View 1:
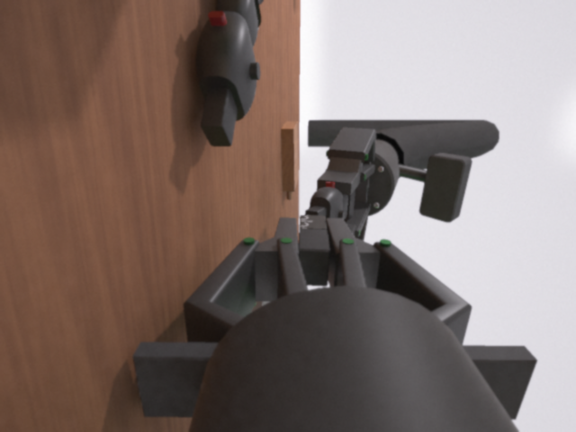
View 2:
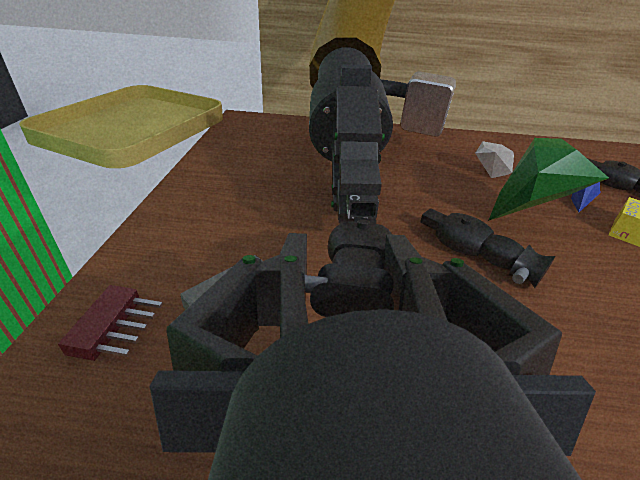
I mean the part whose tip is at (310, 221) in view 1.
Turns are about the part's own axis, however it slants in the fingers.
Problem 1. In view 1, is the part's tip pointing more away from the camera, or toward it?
Toward
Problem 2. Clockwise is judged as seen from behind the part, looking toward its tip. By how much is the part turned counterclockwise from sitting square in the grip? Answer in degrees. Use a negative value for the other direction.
-2
